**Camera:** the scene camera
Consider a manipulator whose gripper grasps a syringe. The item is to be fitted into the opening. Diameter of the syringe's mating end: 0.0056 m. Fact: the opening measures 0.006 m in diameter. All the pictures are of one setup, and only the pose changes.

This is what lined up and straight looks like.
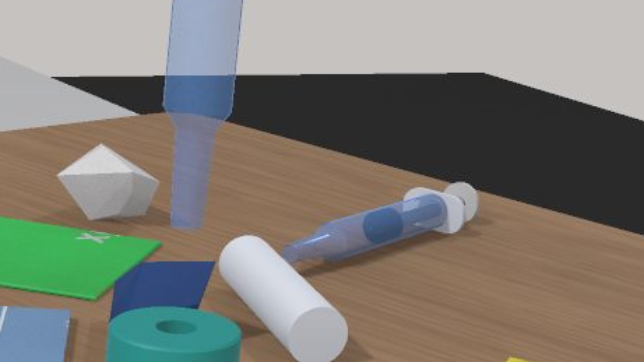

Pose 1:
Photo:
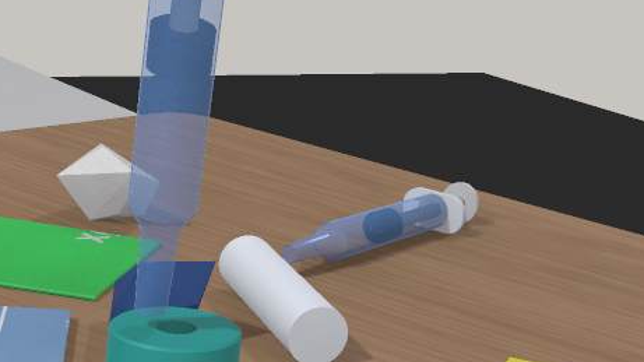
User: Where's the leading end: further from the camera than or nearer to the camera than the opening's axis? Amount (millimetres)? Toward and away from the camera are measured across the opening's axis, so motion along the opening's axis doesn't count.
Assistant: Nearer, 0.2 mm
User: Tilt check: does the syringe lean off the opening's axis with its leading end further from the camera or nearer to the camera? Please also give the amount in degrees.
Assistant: Further, 14.1°
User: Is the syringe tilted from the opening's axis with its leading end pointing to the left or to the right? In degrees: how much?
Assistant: Left, 1.2°
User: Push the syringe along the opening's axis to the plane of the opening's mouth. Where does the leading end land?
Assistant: (149, 325)
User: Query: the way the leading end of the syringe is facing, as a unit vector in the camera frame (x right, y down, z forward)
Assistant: [-0.21, 0.88, 0.43]
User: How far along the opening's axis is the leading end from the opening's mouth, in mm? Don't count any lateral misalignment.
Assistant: 2.5 mm

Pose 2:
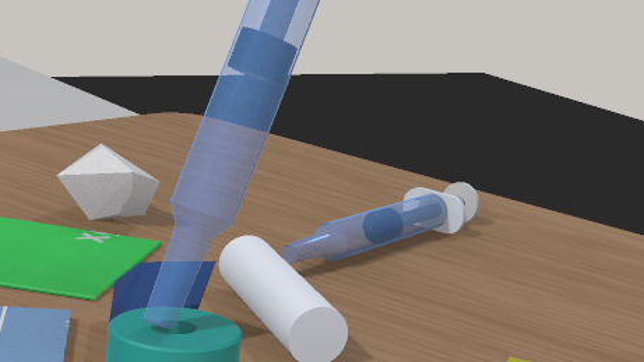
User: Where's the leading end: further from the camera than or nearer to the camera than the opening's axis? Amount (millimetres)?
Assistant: Nearer, 1.9 mm
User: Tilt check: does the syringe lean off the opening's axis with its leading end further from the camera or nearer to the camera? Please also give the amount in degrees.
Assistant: Nearer, 14.1°
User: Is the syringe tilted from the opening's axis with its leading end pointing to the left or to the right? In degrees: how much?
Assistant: Left, 15.6°
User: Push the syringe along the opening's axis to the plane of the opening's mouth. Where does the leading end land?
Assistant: (157, 330)
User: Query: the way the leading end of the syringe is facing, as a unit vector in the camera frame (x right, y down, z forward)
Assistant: [-0.35, 0.93, -0.09]
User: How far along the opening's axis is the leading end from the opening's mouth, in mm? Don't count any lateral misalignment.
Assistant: 1.0 mm

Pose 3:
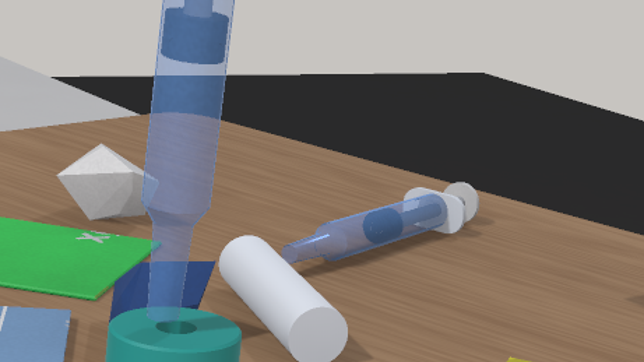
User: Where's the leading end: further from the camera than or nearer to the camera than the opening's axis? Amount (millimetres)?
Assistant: Nearer, 1.4 mm
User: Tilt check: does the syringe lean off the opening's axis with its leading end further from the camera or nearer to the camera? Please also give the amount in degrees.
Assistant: Further, 2.5°
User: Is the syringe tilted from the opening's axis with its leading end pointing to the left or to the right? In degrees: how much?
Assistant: Left, 1.0°
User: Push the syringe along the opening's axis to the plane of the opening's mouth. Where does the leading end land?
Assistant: (161, 329)
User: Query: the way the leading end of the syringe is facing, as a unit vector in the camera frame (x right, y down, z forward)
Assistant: [-0.17, 0.95, 0.25]
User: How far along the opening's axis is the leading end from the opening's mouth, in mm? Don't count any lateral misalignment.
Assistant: 2.0 mm

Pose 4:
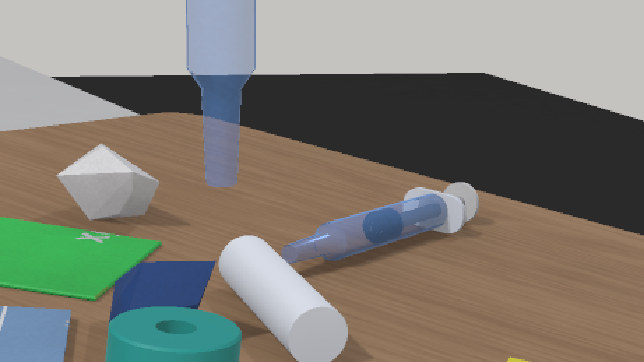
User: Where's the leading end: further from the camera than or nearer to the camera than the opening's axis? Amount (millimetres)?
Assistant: Further, 2.9 mm
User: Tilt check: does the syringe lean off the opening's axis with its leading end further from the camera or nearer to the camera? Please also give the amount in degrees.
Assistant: Further, 4.8°
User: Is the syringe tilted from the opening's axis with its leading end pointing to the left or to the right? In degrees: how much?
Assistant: Right, 5.7°
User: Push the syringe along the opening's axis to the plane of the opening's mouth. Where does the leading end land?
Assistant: (207, 322)
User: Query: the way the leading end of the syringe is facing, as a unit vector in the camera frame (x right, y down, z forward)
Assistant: [-0.06, 0.95, 0.31]
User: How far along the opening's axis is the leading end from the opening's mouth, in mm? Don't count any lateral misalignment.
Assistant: 21.6 mm
